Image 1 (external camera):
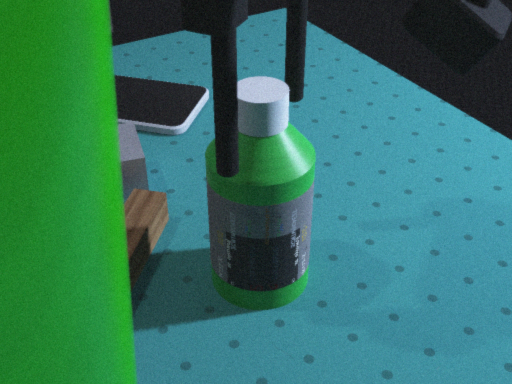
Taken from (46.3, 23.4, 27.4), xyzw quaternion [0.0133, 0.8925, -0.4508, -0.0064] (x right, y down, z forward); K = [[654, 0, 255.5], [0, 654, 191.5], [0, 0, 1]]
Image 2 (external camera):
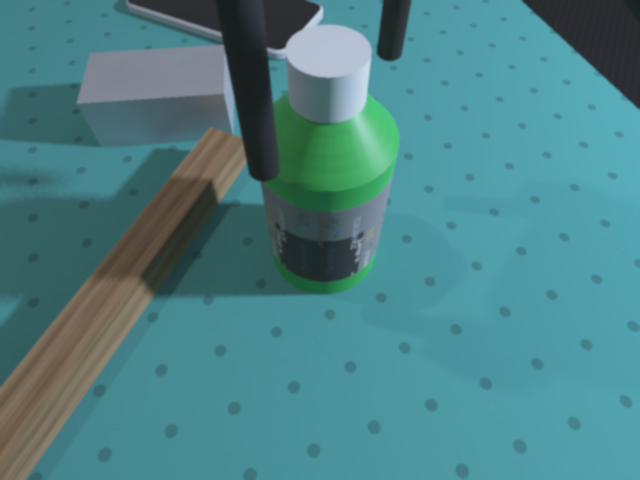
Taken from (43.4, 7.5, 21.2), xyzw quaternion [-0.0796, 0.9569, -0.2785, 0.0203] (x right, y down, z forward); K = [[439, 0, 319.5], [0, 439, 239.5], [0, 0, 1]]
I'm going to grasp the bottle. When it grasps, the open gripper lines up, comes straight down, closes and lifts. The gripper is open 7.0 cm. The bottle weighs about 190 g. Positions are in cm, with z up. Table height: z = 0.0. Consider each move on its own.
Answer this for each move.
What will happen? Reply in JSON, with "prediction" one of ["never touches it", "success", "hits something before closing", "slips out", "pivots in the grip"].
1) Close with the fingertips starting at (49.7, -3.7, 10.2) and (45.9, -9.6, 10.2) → {"prediction": "never touches it"}
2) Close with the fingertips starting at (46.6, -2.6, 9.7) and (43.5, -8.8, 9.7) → {"prediction": "success"}
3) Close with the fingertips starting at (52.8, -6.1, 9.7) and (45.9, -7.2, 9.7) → {"prediction": "hits something before closing"}
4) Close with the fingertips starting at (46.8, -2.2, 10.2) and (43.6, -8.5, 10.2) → {"prediction": "success"}
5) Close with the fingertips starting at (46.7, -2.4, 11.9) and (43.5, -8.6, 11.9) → {"prediction": "success"}
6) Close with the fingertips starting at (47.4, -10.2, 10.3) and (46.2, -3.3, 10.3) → {"prediction": "slips out"}
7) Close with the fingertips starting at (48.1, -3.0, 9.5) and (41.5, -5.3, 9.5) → {"prediction": "slips out"}
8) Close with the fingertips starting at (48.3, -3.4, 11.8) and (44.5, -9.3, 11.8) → {"prediction": "slips out"}
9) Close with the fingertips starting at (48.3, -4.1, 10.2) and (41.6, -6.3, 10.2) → {"prediction": "success"}
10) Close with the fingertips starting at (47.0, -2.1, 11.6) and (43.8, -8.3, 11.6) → {"prediction": "success"}
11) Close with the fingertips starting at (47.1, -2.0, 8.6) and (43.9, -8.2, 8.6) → {"prediction": "success"}
